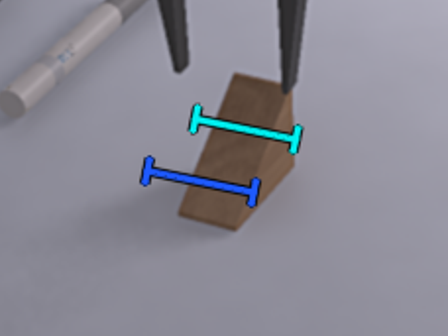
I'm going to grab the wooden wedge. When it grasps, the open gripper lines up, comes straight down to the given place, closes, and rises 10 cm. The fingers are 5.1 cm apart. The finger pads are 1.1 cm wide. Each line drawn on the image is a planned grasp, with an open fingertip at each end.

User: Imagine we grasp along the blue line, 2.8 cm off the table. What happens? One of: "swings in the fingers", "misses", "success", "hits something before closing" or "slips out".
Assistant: misses
